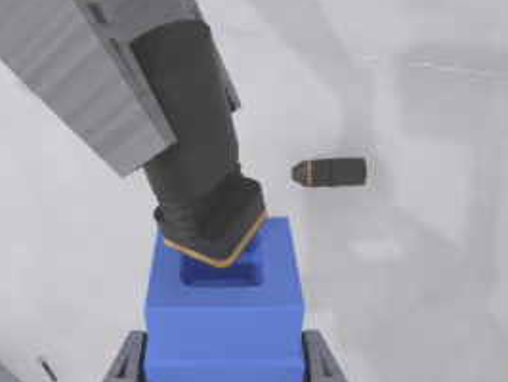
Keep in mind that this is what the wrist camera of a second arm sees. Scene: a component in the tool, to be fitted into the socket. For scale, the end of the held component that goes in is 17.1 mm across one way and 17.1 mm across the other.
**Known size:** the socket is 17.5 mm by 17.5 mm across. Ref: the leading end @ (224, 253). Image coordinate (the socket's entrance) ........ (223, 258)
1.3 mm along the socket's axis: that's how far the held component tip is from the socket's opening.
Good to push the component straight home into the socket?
No. Tilt the component's back end 11° right and 13° away from the camera, pivoting on its leading end. Twist it 35° counterclockwise, as seen from its back end. Then slide it straight in.
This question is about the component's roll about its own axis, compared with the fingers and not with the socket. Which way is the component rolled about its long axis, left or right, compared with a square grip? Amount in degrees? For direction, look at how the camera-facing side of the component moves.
left, 20°
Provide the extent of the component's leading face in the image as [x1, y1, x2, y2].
[201, 236, 246, 271]
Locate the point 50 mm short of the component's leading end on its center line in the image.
(161, 58)
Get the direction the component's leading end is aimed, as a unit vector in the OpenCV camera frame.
[0.21, 0.71, 0.67]
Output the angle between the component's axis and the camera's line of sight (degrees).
40°
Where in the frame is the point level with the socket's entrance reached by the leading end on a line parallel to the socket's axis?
(224, 257)
